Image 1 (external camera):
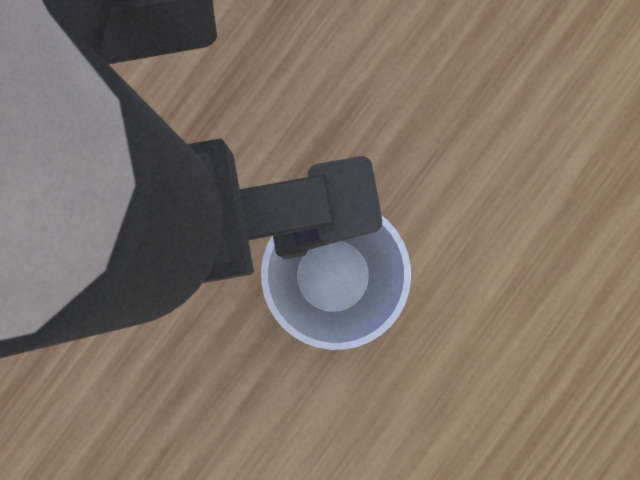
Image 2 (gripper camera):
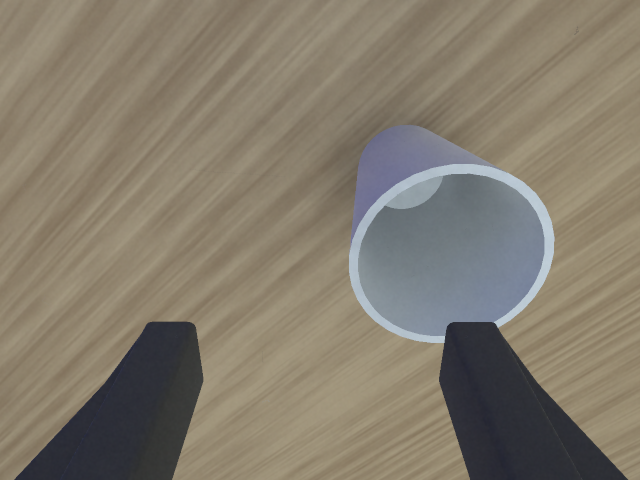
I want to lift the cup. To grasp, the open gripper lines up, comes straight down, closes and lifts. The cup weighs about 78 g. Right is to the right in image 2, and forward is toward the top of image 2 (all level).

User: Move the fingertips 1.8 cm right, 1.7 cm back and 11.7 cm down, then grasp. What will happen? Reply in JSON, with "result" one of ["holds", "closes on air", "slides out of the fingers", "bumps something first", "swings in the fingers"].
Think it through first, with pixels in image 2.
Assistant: Open fingertips: (303, 213) and (417, 213)
Their height above the table: 6.9 cm
Way in: clear.
The fingers overlap it by 4.4 cm from their tips.
Width at the pads: 0.7 cm
Once gripped, the pads press on it about 10° from head-on.
Weight: about 78 g
Center of mass: (420, 204), 3.4 cm horizontally from the middle of where it's gripped
The pads can hold that.
Answer: {"result": "holds"}

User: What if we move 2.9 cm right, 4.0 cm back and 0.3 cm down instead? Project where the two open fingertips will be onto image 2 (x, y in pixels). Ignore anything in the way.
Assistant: (329, 463) and (530, 464)

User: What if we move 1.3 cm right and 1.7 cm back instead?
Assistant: (262, 408) and (487, 409)

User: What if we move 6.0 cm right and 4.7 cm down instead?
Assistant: (430, 253) and (601, 253)

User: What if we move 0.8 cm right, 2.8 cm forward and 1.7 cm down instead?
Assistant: (239, 204) and (474, 204)

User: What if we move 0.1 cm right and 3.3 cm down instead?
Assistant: (231, 276) and (418, 276)

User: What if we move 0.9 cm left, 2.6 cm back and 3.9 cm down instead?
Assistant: (209, 335) and (374, 335)

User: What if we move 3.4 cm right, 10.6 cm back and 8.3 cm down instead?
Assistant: (336, 412) and (446, 412)
